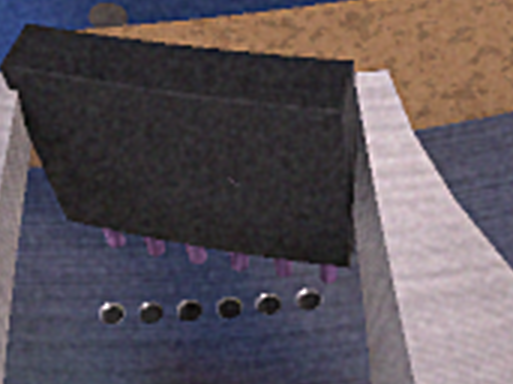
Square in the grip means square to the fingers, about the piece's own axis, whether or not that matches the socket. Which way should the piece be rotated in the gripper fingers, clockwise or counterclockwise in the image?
Counterclockwise
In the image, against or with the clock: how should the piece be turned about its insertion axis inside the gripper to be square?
against the clock
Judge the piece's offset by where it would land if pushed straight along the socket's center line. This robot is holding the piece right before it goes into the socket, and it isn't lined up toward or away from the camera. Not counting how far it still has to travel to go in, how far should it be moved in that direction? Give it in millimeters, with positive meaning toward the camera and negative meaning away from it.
-3 mm
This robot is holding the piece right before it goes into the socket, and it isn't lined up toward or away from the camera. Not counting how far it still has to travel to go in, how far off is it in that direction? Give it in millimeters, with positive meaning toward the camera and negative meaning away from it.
+3 mm
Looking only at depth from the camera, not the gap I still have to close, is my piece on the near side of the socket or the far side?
It's on the near side.
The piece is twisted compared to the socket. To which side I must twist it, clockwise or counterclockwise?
Counterclockwise
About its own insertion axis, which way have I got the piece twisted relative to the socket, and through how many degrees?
Clockwise, through 17 degrees.
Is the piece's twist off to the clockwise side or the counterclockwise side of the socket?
clockwise
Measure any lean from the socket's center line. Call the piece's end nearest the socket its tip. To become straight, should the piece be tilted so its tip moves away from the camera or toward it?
It should be tilted so its tip moves toward the camera.
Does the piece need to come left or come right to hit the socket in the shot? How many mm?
Left, 3 mm
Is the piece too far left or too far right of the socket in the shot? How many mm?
Right, 3 mm
